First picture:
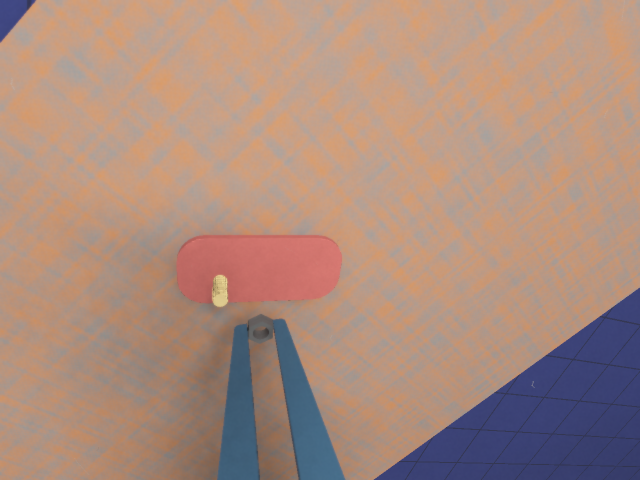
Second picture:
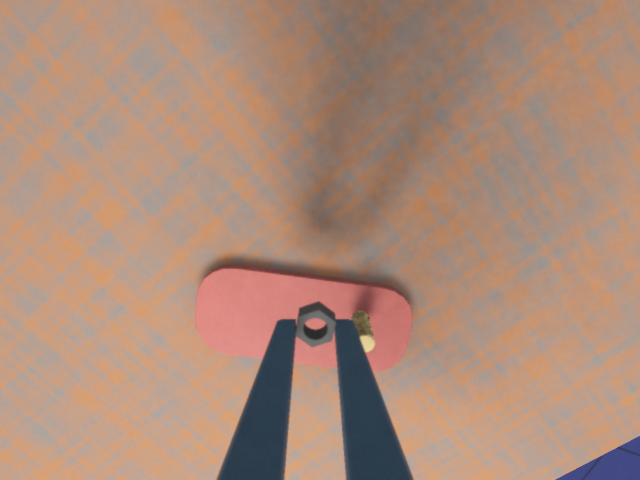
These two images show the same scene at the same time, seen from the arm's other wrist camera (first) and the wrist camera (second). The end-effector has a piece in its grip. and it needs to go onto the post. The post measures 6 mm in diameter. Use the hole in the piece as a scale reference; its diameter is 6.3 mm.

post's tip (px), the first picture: [220, 301]
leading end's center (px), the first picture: [259, 324]
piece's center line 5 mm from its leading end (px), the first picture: [260, 332]
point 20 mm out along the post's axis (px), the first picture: [220, 335]
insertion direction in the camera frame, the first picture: [-0.21, -0.45, 0.87]
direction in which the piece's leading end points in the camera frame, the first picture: [-0.20, -0.45, 0.87]
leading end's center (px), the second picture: [315, 319]
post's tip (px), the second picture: [364, 344]
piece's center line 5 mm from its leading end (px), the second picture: [315, 328]
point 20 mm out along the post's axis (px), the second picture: [373, 391]
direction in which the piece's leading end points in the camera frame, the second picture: [0.00, -0.31, 0.95]
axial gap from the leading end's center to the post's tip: 4.8 mm
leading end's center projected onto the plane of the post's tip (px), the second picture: [315, 310]
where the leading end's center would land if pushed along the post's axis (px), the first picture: [258, 317]
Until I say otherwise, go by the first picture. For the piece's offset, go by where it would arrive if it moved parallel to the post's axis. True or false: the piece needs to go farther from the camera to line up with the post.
False
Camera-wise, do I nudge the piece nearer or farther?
nearer
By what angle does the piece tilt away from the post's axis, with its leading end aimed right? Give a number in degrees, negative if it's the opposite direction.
1
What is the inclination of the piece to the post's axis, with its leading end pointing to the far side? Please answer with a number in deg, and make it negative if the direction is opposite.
0
